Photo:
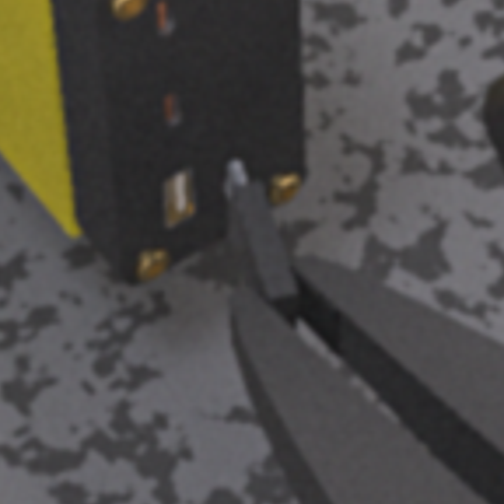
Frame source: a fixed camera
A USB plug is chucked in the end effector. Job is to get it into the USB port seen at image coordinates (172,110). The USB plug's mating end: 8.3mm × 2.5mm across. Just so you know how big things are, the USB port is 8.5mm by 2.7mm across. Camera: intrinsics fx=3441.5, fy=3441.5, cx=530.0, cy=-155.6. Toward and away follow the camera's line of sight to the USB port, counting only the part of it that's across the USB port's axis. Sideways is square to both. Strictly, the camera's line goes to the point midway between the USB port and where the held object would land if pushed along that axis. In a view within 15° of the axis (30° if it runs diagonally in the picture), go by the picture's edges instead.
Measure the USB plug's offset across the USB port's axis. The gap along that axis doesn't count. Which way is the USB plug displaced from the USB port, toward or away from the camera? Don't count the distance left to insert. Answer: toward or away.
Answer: away

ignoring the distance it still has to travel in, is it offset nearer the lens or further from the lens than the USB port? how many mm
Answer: further from the lens, 11 mm

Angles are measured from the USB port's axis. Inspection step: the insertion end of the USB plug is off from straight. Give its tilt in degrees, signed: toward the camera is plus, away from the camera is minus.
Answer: -9°

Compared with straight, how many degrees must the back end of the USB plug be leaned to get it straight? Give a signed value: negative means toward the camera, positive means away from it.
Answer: +9°

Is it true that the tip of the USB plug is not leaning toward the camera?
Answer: Yes

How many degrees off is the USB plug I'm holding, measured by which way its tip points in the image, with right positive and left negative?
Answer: 18°

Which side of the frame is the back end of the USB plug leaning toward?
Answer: Left
